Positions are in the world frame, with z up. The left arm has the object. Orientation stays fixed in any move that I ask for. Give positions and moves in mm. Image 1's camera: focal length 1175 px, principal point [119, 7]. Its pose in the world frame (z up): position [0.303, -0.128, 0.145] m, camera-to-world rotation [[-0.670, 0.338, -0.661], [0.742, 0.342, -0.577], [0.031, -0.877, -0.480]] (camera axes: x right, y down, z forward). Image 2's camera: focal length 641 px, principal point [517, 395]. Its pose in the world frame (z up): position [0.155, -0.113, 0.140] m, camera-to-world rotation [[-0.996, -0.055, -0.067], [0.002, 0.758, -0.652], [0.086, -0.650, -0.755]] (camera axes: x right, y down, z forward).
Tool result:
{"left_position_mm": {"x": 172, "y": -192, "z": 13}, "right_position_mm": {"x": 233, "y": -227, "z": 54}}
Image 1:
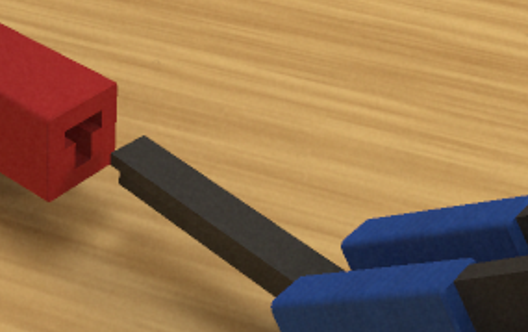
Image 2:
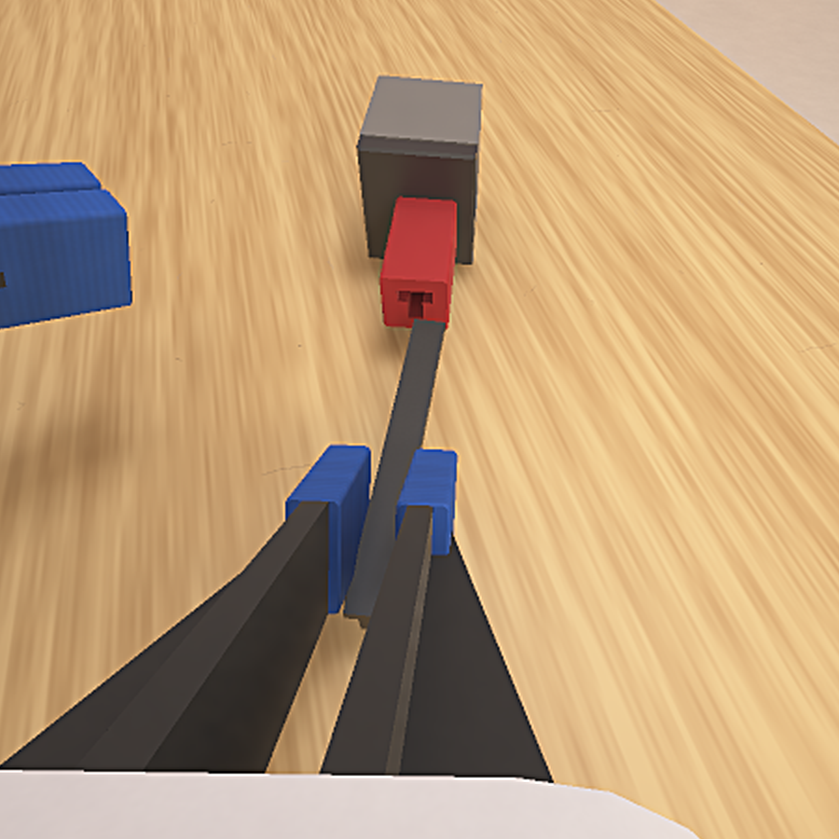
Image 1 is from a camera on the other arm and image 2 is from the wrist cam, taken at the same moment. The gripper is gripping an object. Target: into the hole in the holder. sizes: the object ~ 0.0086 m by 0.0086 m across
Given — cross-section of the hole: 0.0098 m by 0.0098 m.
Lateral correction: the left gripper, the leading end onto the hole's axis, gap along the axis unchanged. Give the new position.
{"x": 177, "y": -192, "z": 17}
